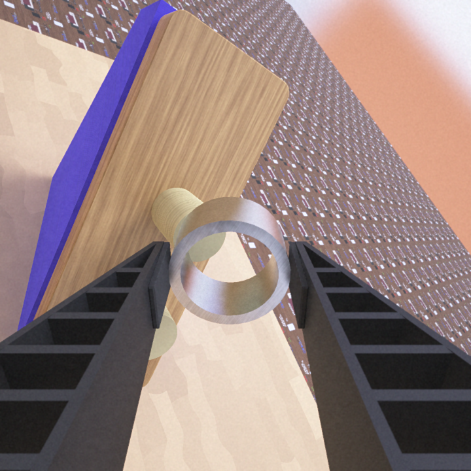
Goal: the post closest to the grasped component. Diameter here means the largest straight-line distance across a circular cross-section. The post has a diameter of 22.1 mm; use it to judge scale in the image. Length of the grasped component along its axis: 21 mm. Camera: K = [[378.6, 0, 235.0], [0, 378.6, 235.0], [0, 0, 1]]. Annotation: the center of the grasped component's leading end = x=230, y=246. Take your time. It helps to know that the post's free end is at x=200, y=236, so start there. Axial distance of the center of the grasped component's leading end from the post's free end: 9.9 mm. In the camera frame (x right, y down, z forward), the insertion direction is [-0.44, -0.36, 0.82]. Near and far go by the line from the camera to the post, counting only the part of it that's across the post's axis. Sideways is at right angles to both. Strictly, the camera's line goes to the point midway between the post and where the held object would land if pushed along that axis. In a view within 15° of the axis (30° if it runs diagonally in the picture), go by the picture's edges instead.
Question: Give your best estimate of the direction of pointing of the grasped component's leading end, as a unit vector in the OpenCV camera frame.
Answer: [0.00, -0.44, 0.90]
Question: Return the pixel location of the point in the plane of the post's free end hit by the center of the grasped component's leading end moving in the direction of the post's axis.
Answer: x=219, y=236
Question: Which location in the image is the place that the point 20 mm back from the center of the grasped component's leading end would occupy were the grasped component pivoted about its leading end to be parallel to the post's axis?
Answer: x=256, y=269
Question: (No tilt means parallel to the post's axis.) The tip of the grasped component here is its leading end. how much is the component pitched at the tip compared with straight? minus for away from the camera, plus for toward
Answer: -16°
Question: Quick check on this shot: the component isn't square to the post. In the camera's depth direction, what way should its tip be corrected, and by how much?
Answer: Toward the camera, 16°
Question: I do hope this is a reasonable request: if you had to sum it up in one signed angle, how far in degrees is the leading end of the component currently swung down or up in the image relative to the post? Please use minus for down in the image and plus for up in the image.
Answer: +21°
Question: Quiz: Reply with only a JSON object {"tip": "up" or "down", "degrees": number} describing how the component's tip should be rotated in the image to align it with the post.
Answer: {"tip": "down", "degrees": 21}
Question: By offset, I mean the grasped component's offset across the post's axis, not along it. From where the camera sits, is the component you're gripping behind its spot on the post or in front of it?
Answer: Behind
